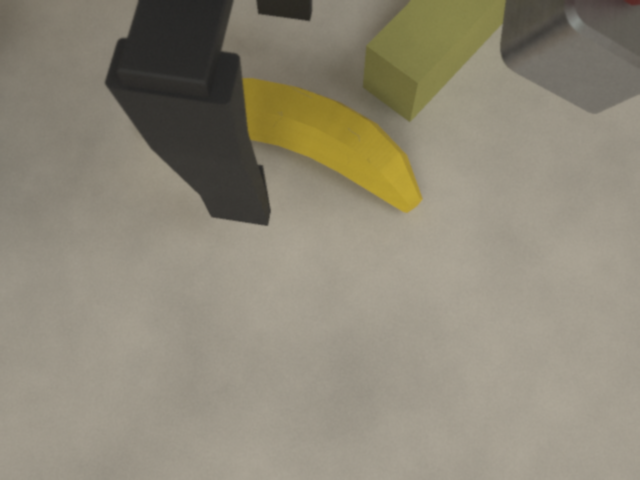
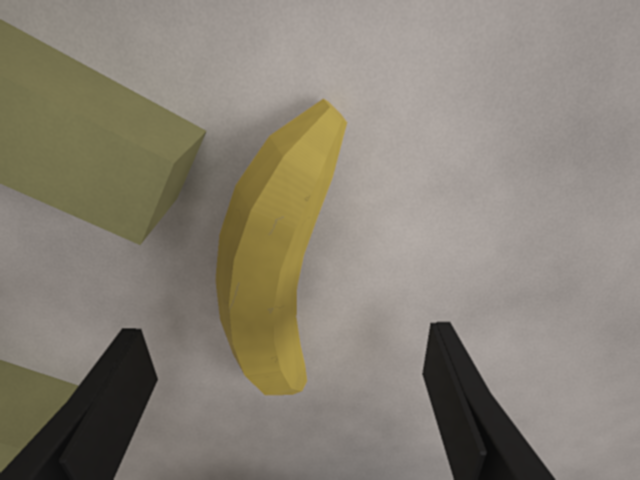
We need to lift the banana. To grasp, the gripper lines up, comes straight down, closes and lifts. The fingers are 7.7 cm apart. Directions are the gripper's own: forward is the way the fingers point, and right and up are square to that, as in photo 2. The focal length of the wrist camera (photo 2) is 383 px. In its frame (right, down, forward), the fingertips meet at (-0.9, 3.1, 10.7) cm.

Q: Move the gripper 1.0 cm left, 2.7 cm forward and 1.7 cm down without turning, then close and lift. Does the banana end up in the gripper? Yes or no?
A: Yes
